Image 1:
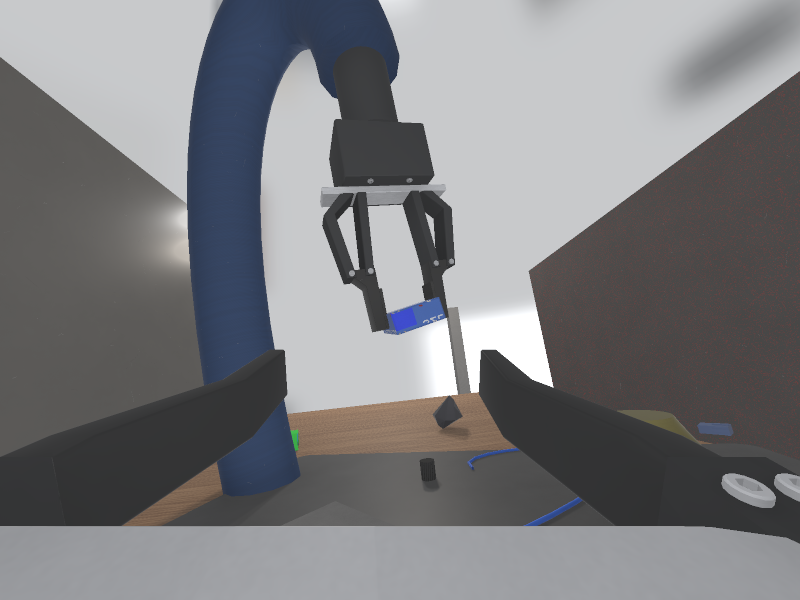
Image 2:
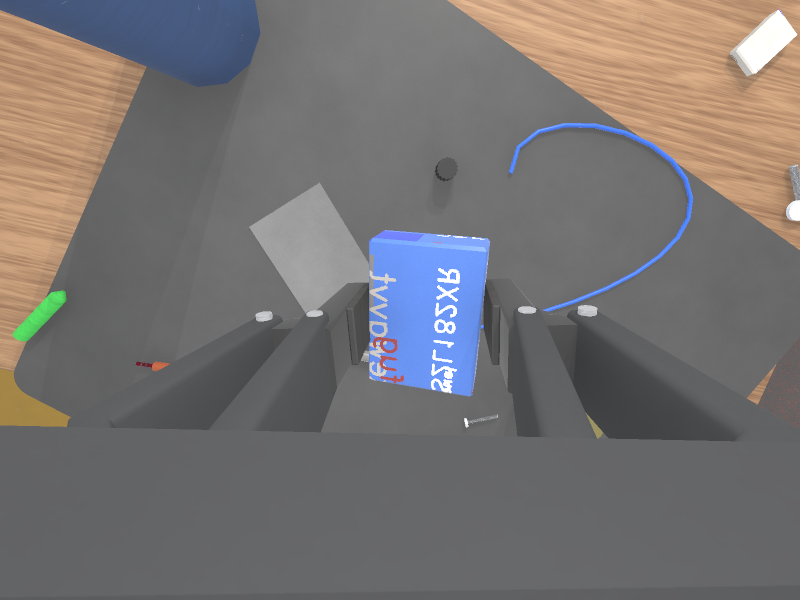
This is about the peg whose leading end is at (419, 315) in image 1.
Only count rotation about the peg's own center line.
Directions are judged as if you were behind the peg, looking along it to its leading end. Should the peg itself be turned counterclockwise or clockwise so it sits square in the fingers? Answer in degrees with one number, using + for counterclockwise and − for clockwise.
8

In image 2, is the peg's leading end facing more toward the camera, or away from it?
Away

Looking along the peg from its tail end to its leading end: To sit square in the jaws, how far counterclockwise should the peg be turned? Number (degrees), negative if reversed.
8
